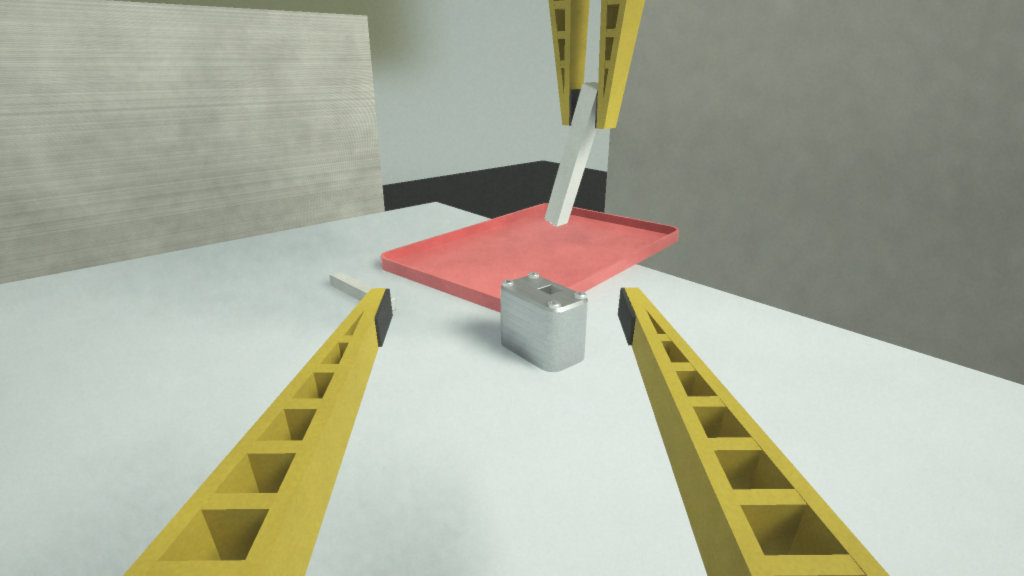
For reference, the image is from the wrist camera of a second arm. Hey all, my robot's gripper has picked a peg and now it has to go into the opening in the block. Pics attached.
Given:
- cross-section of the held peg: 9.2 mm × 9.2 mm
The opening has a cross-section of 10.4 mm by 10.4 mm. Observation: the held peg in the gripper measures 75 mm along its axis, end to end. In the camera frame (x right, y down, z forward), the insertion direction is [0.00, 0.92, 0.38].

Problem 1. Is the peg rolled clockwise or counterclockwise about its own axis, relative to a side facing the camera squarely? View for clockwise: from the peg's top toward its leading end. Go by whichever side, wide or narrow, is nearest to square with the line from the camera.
clockwise

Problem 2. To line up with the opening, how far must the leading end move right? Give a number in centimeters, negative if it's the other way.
-0.15

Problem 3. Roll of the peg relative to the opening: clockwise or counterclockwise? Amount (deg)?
Unclear from this view: somewhere between 10° clockwise and 18° counterclockwise. A closer look or another angle would help.

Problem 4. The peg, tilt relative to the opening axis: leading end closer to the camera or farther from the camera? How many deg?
farther, 14°

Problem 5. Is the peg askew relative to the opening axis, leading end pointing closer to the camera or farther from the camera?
farther

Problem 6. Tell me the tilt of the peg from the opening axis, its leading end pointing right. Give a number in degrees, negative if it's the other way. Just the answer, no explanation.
-13

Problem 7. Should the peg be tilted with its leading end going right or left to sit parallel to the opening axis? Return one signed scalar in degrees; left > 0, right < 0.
-13
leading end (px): (555, 221)
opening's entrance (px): (550, 289)
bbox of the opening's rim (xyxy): [538, 284, 563, 294]
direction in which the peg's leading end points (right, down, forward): [-0.21, 0.78, 0.60]
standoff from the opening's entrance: 4.09 cm
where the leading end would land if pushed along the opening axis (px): (553, 290)
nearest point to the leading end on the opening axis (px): (552, 220)
